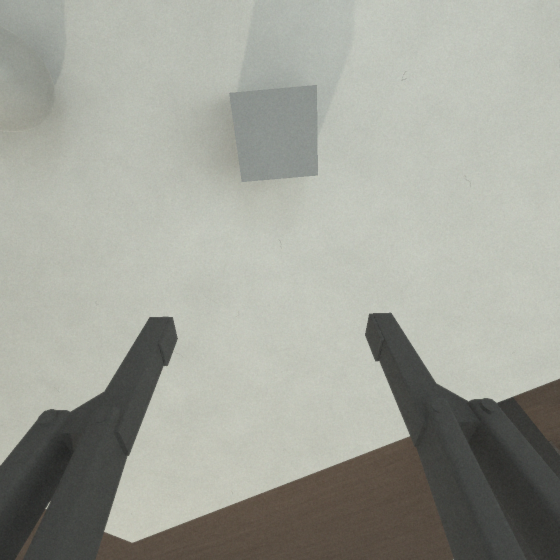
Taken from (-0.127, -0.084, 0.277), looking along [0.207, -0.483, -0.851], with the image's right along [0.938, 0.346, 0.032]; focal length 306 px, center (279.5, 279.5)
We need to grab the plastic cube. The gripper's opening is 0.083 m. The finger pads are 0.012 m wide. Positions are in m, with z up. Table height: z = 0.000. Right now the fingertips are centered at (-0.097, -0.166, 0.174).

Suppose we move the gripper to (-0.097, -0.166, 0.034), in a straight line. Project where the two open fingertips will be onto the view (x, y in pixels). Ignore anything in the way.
(219, 215) and (320, 215)

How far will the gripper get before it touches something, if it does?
All the way

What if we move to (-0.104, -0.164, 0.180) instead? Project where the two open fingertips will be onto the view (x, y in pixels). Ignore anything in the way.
(154, 331) and (357, 327)

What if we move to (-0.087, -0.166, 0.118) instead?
(216, 270) and (355, 268)

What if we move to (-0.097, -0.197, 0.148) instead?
(177, 339) and (327, 336)

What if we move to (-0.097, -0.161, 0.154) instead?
(188, 293) and (360, 290)
